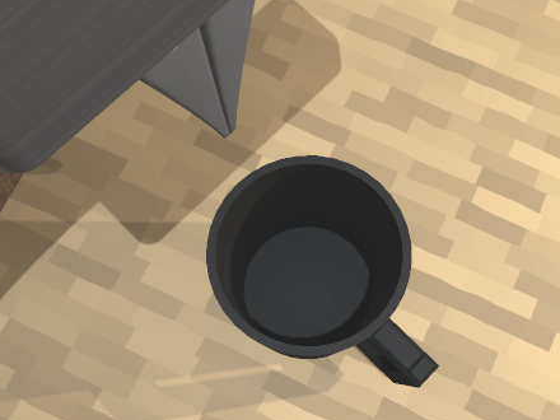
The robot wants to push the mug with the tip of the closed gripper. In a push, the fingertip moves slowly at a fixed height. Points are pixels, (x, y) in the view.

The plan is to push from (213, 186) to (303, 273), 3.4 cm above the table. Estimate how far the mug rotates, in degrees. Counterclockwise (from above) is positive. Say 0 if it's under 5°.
0
